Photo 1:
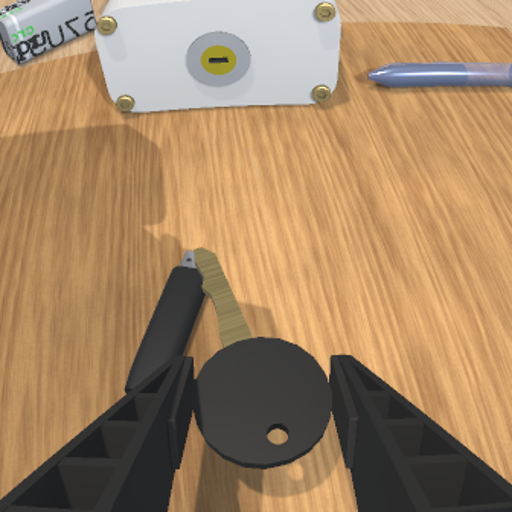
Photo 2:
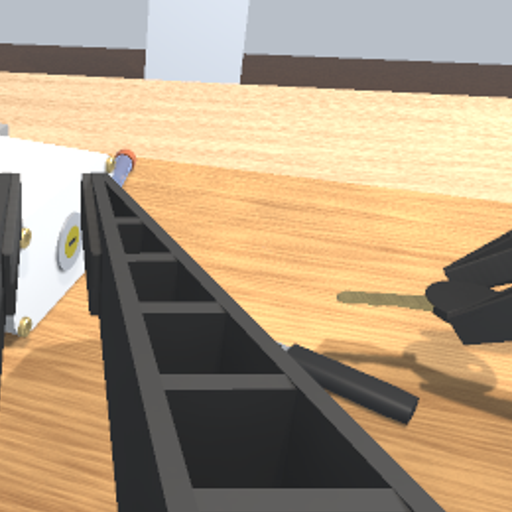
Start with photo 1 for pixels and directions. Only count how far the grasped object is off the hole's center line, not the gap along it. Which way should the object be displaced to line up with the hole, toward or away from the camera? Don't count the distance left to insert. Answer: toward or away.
away

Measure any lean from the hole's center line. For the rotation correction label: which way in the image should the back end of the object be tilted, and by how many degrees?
Left, 20.6°

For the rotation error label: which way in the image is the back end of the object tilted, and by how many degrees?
Right, 20.6°

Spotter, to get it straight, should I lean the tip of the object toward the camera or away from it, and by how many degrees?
Toward the camera, 3.5°

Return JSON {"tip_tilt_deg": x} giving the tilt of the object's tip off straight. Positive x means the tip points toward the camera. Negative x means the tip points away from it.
{"tip_tilt_deg": -3.5}

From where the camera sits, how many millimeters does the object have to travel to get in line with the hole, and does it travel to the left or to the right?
0.8 mm, to the right

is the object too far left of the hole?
yes

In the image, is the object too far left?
Yes
